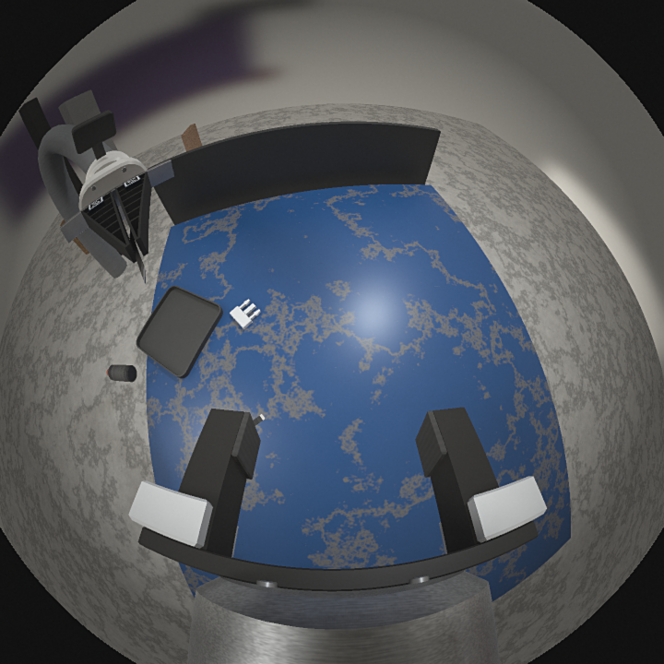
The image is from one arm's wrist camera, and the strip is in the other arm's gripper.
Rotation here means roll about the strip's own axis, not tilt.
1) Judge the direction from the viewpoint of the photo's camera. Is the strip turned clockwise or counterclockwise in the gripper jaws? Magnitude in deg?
Clockwise, 29°
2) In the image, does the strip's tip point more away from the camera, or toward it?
Toward
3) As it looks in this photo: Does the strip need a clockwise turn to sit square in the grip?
No
